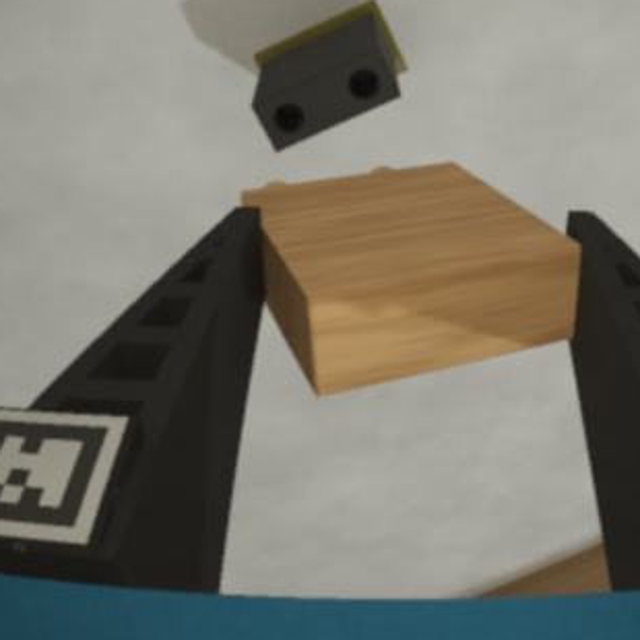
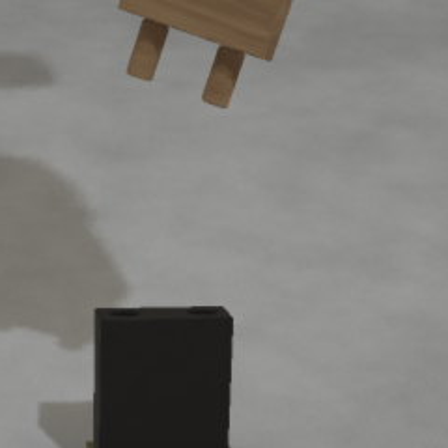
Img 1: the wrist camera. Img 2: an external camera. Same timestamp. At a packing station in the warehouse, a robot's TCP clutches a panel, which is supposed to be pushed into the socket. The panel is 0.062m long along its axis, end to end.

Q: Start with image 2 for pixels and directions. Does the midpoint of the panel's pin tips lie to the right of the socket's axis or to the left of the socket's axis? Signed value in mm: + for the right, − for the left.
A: 1.9
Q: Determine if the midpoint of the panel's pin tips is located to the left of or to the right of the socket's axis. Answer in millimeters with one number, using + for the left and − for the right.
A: -1.9
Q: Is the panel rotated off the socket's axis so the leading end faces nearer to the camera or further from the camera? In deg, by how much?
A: Nearer, 2°
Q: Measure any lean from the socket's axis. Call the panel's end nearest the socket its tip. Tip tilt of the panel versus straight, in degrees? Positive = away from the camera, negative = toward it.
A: -2°
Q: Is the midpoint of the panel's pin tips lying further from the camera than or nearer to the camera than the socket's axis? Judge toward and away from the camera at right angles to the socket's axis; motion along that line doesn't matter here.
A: Further
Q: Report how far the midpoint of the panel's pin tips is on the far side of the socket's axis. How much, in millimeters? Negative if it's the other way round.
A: 1.8
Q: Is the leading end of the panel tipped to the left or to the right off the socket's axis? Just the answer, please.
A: Left
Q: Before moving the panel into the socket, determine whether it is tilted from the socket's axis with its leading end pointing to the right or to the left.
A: Left
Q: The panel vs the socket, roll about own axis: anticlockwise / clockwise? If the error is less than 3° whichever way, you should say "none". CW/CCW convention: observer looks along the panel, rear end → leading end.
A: Clockwise
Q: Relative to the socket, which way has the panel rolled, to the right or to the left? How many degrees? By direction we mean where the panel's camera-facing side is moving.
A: Left, 24°
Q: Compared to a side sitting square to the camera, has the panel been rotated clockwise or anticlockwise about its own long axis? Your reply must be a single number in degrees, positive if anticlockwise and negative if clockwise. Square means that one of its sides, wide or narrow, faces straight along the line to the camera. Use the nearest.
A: -14
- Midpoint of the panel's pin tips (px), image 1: (329, 190)
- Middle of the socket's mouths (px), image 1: (325, 101)
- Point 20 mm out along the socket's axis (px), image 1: (324, 129)
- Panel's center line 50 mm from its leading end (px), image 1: (422, 287)
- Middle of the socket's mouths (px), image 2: (163, 312)
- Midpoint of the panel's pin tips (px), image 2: (175, 91)
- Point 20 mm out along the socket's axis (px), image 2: (165, 239)
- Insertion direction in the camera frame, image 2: [0.00, 0.92, 0.39]
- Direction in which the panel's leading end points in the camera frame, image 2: [-0.31, 0.88, 0.35]
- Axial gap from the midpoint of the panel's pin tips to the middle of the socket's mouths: 59.0 mm
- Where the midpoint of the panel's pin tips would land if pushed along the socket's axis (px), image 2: (170, 311)
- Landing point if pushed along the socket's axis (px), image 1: (330, 93)
